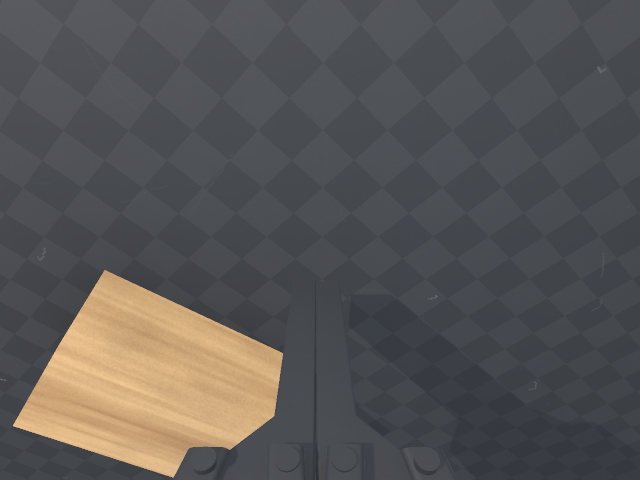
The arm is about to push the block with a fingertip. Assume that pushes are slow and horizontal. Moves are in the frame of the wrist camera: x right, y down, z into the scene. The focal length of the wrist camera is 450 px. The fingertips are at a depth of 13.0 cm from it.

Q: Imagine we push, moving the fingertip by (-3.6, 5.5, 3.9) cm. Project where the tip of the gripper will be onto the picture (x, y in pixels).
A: (221, 434)

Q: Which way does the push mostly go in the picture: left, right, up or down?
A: down

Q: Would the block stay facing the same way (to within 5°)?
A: No.

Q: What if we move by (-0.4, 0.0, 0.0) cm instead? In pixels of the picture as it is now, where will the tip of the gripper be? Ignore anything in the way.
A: (302, 300)

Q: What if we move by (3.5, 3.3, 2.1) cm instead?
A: (420, 390)
